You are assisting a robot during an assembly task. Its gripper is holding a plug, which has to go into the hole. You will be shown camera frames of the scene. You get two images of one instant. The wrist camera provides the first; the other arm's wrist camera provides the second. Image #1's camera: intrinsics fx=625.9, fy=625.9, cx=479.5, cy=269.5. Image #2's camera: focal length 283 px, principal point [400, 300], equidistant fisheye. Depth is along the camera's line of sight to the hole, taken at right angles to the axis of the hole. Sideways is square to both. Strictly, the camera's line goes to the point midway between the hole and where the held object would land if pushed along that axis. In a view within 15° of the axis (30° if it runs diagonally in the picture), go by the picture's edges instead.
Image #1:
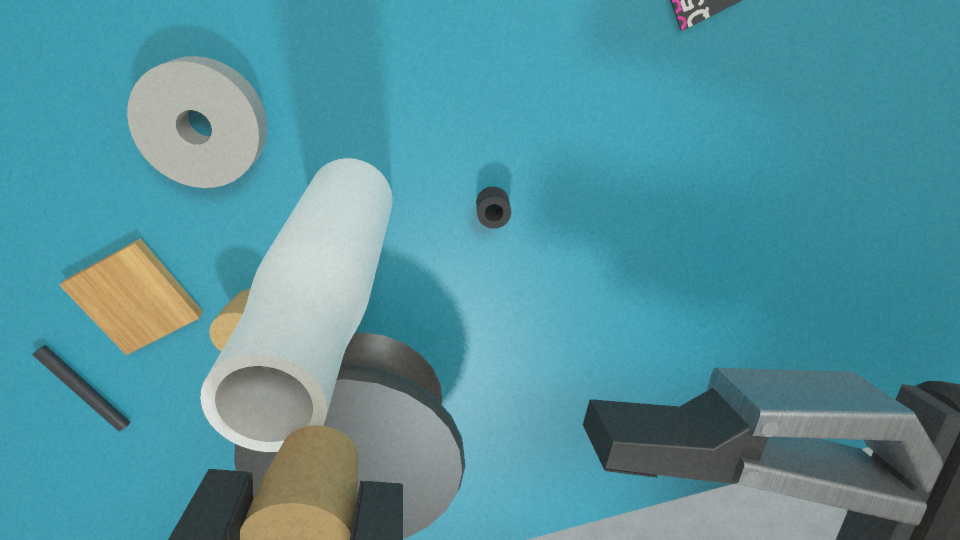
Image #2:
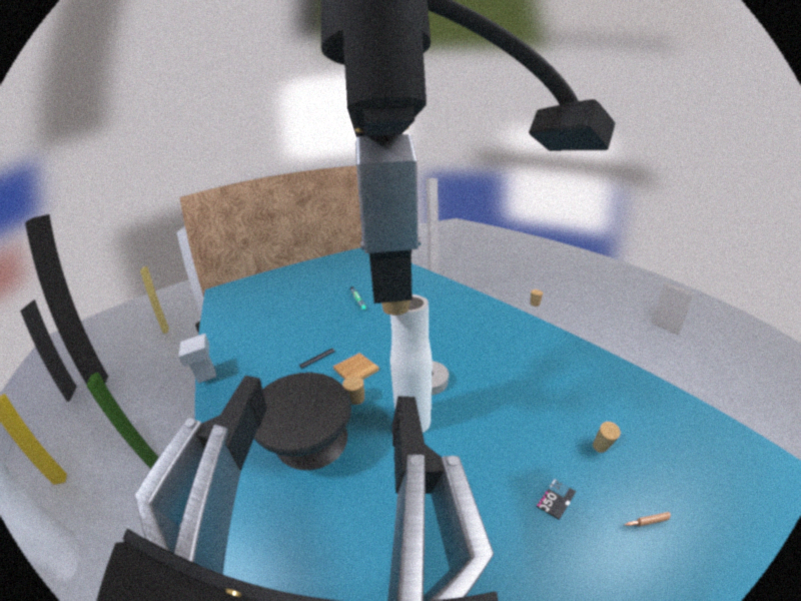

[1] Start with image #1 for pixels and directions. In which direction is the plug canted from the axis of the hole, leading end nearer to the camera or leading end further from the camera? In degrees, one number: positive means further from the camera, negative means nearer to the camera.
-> 0
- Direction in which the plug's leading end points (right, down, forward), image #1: [-0.04, -0.46, 0.89]
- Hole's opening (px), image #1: [264, 405]
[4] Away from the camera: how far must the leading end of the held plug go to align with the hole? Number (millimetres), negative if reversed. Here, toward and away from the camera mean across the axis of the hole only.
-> -7
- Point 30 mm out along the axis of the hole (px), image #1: [220, 509]
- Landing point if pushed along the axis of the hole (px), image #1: [322, 445]
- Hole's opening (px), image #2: [409, 302]
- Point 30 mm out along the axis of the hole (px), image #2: [407, 264]
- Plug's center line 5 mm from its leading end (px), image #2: [395, 302]
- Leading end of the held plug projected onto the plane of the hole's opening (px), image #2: [396, 312]
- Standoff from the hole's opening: 3 mm
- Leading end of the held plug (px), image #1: [319, 454]
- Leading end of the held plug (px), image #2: [396, 309]
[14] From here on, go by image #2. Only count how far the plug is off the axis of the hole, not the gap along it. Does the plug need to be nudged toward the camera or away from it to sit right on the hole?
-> Away from it
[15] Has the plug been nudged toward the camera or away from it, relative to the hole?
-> Toward it
